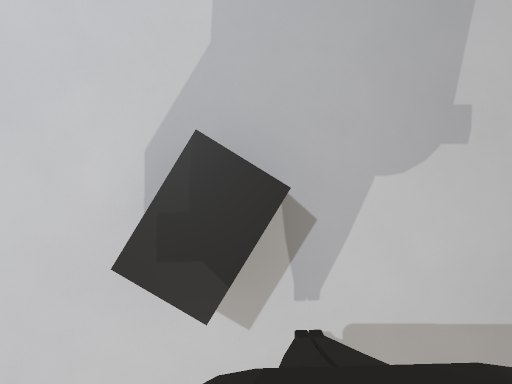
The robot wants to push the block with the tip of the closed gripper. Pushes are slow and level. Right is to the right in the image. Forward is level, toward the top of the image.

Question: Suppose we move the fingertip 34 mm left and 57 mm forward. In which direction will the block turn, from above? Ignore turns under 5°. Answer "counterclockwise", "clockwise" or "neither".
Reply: counterclockwise

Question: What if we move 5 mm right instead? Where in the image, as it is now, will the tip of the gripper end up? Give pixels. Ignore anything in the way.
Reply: [320, 343]

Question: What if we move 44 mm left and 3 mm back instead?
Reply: [204, 353]

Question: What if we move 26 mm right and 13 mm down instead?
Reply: [356, 326]

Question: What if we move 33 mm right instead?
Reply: [384, 342]
